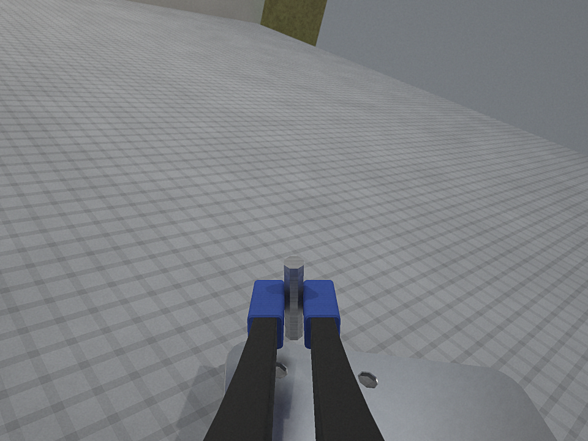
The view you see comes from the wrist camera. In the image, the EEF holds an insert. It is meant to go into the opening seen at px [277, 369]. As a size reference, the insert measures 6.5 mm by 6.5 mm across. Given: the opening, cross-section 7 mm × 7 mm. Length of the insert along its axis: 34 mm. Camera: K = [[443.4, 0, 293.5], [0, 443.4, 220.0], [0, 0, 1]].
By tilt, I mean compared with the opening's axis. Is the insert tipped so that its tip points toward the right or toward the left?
Its tip points toward the right.
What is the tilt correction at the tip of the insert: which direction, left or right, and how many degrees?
Left, 12.3°
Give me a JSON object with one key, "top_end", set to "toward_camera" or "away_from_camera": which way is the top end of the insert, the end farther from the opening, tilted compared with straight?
{"top_end": "toward_camera"}
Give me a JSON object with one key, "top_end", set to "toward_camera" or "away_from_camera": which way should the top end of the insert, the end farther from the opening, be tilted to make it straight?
{"top_end": "away_from_camera"}
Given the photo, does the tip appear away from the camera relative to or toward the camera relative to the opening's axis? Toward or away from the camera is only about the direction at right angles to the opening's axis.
away
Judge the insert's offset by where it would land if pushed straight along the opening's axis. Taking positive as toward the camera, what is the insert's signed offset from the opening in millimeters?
-12.0 mm
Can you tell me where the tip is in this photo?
(293,333)
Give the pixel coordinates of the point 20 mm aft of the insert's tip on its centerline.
(293,293)
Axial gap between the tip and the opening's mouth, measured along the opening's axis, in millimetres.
8.0 mm
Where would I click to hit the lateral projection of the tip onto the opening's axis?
(282,353)
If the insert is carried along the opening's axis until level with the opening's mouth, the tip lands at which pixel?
(288,348)
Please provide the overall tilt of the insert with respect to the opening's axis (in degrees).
14.9°
